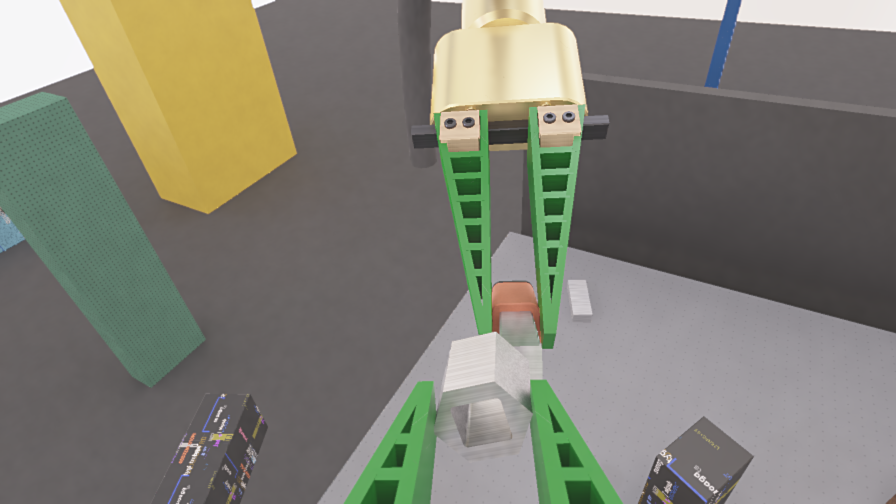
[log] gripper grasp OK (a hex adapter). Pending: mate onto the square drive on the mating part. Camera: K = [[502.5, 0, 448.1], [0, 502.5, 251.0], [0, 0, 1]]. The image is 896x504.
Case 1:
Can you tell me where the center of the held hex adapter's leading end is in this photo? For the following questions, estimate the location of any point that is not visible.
(485, 368)

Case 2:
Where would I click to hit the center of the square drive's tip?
(521, 366)

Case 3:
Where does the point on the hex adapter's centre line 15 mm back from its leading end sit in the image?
(483, 400)

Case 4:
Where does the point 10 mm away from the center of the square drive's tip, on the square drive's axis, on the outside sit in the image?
(522, 378)

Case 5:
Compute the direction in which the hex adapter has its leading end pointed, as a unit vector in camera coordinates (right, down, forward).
[0.10, -0.36, 0.93]

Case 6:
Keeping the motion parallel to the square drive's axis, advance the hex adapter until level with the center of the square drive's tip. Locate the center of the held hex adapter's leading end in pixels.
(485, 364)

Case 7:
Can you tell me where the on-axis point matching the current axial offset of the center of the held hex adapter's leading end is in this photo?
(521, 371)

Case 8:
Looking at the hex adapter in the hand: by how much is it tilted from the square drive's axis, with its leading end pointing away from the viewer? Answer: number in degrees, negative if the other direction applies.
-14

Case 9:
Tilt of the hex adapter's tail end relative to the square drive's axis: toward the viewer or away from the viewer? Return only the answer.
Away

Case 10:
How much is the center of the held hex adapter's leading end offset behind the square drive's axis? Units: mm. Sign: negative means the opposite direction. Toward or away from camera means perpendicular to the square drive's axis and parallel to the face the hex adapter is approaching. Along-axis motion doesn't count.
-1

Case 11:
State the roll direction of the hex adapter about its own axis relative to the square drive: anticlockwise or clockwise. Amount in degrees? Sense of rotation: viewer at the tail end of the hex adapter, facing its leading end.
Anticlockwise, 14°

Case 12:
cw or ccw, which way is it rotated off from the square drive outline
ccw

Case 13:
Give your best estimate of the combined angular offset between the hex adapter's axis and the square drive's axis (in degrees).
14°
